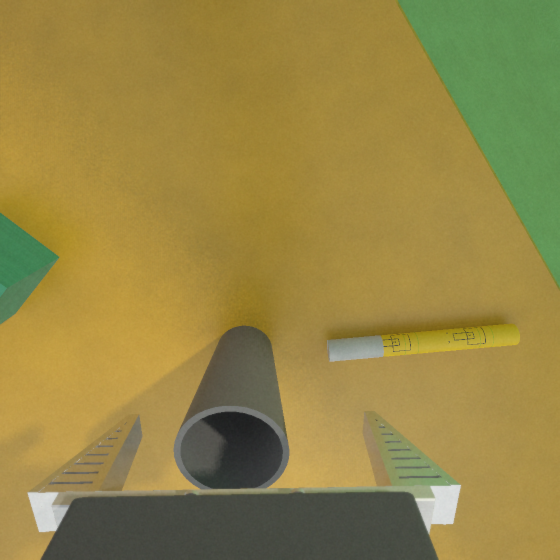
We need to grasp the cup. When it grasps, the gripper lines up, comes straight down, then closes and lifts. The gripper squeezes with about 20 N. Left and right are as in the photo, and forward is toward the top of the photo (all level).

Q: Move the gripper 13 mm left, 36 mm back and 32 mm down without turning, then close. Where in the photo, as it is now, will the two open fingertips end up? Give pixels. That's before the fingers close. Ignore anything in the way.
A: [143, 438] and [323, 435]

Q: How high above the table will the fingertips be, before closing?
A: 96 mm

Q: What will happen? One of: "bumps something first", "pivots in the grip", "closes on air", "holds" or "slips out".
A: holds
